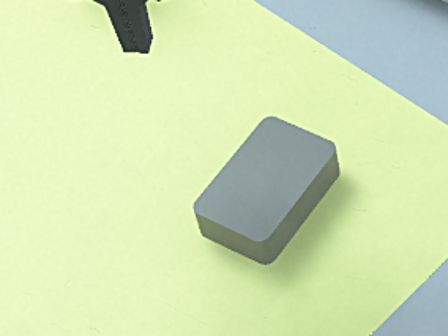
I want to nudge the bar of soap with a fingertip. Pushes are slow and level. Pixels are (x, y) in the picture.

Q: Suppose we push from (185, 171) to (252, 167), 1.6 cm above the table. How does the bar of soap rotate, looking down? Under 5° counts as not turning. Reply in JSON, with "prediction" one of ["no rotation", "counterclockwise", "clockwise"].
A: {"prediction": "clockwise"}

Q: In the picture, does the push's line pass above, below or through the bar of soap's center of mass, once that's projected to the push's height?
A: Above it

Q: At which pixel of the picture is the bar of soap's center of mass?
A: (268, 188)

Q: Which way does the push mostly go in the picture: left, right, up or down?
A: right
